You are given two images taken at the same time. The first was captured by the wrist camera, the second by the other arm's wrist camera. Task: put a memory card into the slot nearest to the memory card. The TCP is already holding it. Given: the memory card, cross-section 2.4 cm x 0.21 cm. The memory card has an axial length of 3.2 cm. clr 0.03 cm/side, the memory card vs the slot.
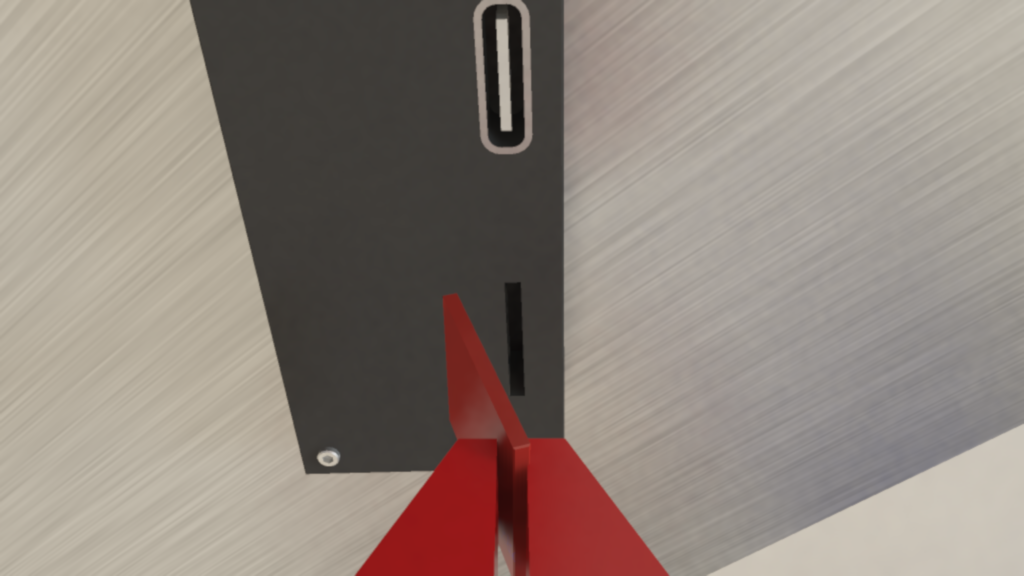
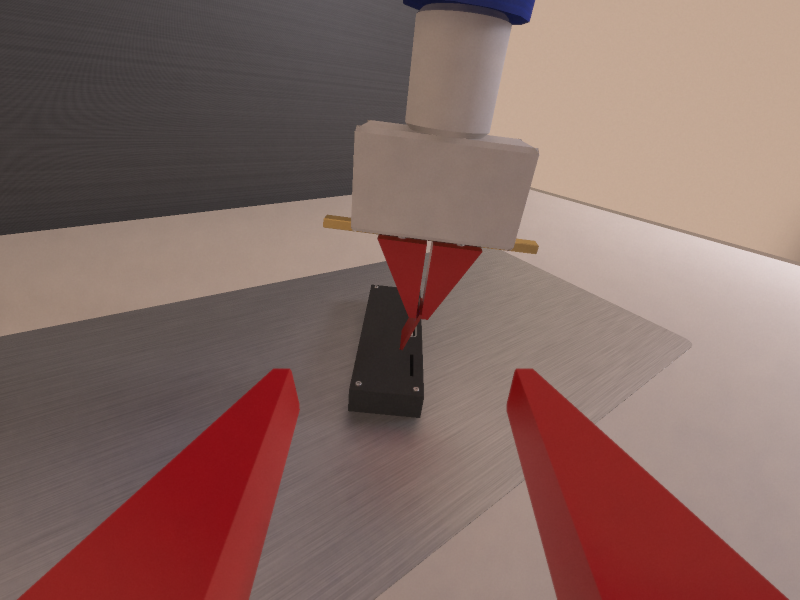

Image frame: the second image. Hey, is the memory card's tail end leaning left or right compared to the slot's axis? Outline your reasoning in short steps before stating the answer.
Leading end at (401, 340)
30 mm back along its center line: (419, 308)
If it were straight, that would be at (406, 304)
The difference has a component of 13.7 px right
At about 1.45 px/mm, that's 13.7 / 1.45 = 9.4 mm
Its tail end leans asin(9.4 / 30) = 18° that way, so its leading end points left
=> right

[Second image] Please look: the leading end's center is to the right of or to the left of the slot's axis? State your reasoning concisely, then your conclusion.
Leading end at (401, 340), slot at (411, 364)
Gap along the axis ≈ 14.9 mm
Pushed straight in, it lands at (399, 356)
Its miss has a component of 13.2 px left
Scale that way ≈ 1.35 px/mm
Offset = 13.2 / 1.35 = 9.8 mm
=> left

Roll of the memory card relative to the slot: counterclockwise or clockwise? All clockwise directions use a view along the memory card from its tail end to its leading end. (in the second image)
clockwise

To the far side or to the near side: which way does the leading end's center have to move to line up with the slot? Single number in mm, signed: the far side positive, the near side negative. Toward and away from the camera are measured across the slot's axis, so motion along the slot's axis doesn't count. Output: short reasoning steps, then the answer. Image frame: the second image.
The second image: leading end at (401, 340), slot at (411, 364)
The first image: leading end at (452, 359), slot at (515, 341)
Let g be the gap along the axis, d the offset away from the second image's camera, and s the offset to the right in the second image
s ≈ -9.8 mm
In the second image it looks 16.5 mm out along the axis: 0.78 g + 0.63 d + 0.01 s = 16.5
In the first image it looks 2.5 mm out along the axis: 0.62 g - 0.78 d + 0.03 s = 2.5
Solving: g = 14.7 mm, d = 8.1 mm
=> -8.1
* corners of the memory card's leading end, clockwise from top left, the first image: (442, 295), (456, 292), (462, 416), (449, 419)
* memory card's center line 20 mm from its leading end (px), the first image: (492, 449)
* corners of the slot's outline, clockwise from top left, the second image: (410, 354), (413, 354), (413, 376), (409, 376)
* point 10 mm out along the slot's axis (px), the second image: (413, 354)
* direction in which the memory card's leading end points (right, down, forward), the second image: [-0.42, 0.78, 0.47]
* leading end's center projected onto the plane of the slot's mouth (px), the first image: (457, 301)

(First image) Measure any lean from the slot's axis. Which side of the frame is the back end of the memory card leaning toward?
Right

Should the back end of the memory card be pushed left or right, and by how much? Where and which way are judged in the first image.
Left, 18°
